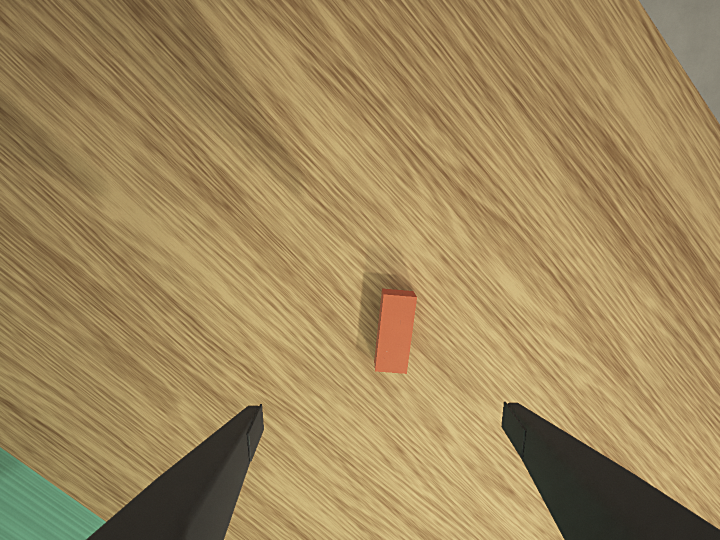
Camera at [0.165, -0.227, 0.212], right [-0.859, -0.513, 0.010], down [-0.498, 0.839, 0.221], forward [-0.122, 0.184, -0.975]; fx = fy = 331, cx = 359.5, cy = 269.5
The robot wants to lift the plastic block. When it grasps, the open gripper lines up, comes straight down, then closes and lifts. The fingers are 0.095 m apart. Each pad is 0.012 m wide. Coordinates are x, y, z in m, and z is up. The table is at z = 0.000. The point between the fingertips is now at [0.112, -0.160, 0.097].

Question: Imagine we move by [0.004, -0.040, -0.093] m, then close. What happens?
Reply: The fingers miss it, and close on air.

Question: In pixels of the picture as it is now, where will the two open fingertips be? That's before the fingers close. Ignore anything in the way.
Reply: [325, 273] and [471, 272]
